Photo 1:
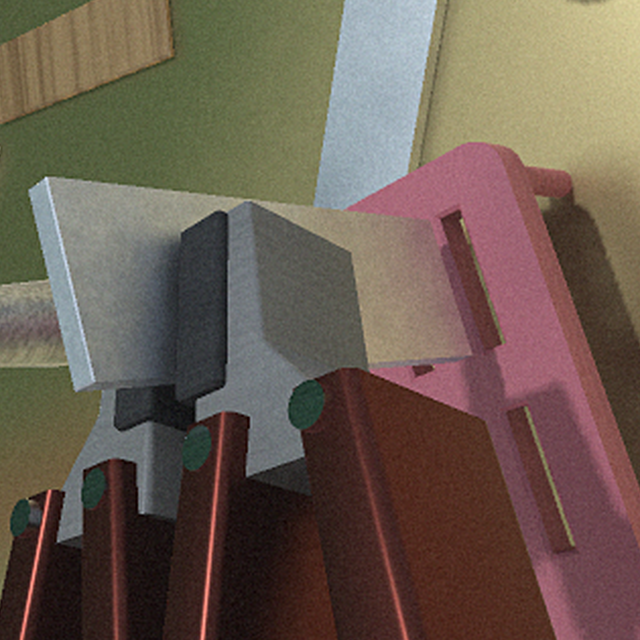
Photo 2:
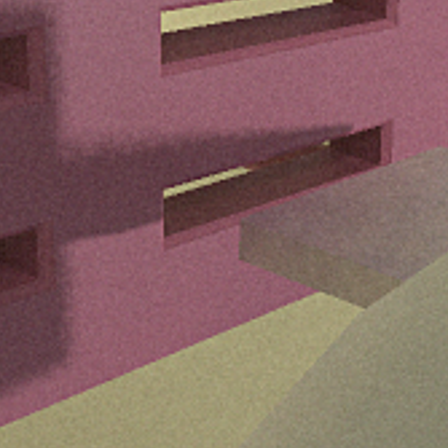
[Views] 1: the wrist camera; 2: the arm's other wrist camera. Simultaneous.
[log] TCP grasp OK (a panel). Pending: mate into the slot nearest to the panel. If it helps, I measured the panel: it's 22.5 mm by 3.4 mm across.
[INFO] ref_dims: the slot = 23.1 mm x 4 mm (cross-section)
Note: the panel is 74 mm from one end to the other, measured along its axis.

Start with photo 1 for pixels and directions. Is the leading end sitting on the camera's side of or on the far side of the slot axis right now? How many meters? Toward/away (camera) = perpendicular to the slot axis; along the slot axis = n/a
0.0005 m to the far side

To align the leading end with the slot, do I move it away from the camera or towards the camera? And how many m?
0.0005 m towards

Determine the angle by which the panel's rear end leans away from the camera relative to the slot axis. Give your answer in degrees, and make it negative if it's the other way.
-1

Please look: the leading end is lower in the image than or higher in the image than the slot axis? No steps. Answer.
Lower

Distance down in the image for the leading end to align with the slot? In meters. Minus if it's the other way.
-0.0015

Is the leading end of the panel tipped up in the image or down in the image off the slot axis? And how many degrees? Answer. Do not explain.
2 degrees down

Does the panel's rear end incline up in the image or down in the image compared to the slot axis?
Up

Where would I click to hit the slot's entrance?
(470, 279)

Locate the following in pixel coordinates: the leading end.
(442, 290)

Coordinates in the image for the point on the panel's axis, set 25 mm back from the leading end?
(346, 288)

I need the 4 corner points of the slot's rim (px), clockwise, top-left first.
(437, 218), (457, 208), (503, 343), (482, 351)

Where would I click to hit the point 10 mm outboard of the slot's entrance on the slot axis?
(435, 281)

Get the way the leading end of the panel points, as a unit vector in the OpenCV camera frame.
[0.67, -0.02, 0.74]

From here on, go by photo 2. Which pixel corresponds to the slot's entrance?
(288, 178)

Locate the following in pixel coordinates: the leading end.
(346, 197)

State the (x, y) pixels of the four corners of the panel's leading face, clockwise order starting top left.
(238, 217), (438, 145), (435, 180), (236, 258)

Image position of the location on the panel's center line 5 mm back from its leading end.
(396, 215)

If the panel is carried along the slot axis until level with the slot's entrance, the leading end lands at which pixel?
(276, 171)

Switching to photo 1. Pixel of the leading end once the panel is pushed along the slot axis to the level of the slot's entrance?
(467, 289)

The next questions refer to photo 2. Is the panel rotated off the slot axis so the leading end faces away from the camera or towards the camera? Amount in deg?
2 degrees towards
